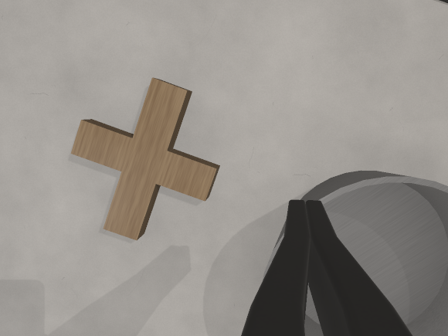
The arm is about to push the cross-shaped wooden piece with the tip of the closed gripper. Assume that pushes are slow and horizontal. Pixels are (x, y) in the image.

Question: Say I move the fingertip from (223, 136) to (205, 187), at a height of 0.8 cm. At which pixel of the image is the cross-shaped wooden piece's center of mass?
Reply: (147, 159)

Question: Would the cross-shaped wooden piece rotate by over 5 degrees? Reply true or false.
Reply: true
